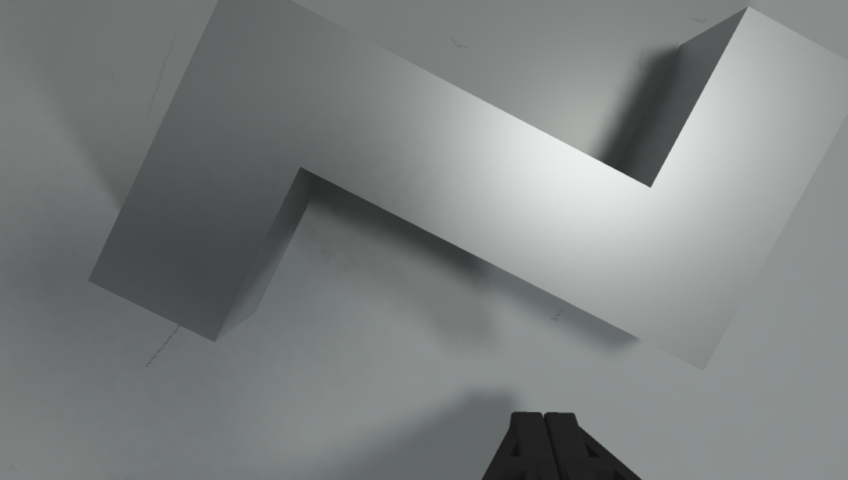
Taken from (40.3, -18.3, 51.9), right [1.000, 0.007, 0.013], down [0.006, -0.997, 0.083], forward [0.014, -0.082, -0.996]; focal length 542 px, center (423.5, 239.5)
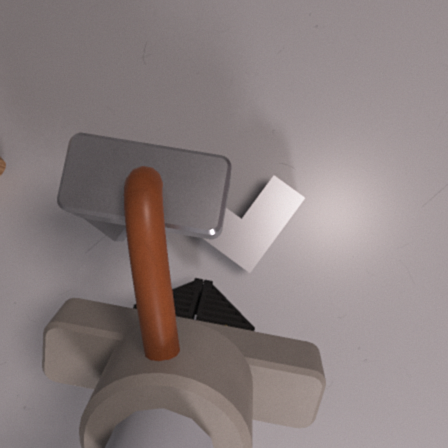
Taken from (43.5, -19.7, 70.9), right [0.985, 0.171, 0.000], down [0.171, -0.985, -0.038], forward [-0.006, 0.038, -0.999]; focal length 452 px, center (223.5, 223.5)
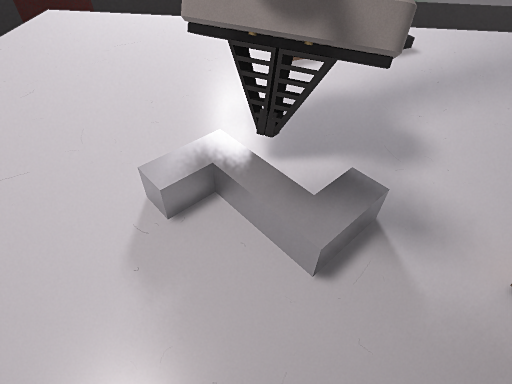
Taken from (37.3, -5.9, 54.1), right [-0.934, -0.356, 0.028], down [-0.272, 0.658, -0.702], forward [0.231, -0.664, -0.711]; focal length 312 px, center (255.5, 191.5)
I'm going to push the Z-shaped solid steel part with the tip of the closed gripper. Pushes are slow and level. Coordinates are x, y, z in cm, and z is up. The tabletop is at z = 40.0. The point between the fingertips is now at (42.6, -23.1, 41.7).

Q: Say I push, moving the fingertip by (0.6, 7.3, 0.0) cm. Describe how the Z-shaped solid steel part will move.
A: It slides, and turns counterclockwise by about 40° (seen from above).
